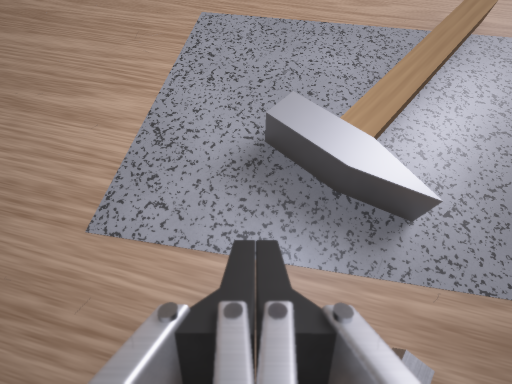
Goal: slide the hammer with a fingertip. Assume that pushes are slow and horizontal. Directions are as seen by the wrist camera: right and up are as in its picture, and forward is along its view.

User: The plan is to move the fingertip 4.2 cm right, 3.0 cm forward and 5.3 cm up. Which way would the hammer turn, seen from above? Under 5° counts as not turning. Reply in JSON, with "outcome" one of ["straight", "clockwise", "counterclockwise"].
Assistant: {"outcome": "straight"}
